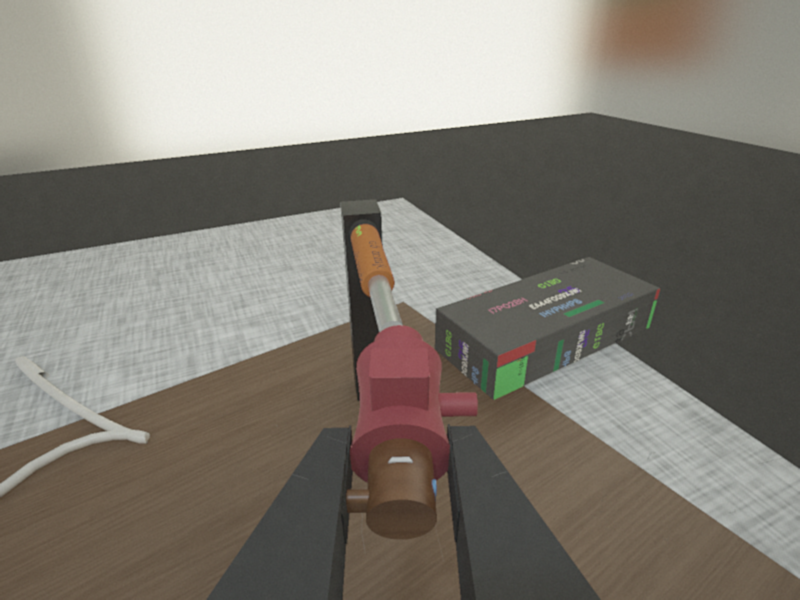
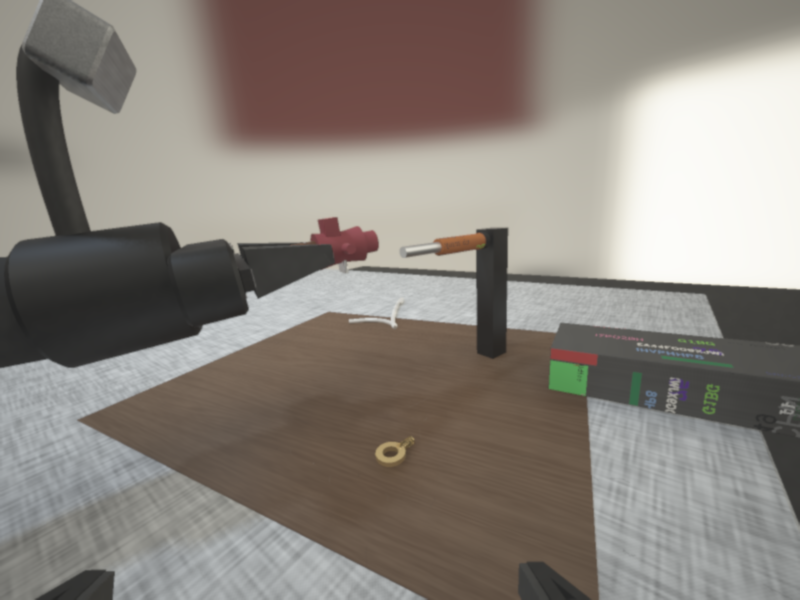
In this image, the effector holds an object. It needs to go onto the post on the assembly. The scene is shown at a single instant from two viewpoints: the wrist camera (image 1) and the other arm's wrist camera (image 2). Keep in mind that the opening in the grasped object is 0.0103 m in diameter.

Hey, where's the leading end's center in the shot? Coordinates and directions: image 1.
(398, 344)

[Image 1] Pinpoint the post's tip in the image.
(391, 331)

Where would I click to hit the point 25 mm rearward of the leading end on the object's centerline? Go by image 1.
(399, 399)

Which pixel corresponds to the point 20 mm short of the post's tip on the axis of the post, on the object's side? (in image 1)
(400, 361)

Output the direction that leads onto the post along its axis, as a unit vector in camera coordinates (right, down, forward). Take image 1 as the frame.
[-0.17, -0.49, 0.86]

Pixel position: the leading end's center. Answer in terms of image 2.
(374, 240)

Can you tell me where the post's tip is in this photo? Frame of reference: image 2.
(402, 252)

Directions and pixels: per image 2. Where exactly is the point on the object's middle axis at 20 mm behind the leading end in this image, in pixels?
(349, 245)

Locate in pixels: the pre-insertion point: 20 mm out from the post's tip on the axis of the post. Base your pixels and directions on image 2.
(382, 255)

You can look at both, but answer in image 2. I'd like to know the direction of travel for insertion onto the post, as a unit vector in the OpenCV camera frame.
[0.79, -0.20, 0.58]

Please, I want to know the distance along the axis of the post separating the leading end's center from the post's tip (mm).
25.8

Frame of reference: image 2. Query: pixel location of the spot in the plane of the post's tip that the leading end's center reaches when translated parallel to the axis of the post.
(400, 237)

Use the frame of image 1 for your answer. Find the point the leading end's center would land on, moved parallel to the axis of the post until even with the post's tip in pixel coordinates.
(387, 305)

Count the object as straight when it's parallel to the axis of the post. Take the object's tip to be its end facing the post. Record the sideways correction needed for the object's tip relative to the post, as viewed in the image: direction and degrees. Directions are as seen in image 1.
Left, 10.1°

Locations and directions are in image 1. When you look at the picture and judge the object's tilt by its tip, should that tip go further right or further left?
The tip should go further left.

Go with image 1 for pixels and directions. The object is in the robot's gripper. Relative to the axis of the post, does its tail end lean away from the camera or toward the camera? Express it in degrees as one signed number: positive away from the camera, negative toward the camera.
2.8

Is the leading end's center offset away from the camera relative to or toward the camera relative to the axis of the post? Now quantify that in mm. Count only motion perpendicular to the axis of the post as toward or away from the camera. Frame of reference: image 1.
11.9 mm toward

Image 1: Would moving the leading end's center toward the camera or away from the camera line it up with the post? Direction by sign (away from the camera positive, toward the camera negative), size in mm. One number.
11.9

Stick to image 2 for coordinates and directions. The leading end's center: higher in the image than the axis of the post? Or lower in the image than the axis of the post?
higher

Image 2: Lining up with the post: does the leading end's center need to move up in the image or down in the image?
down
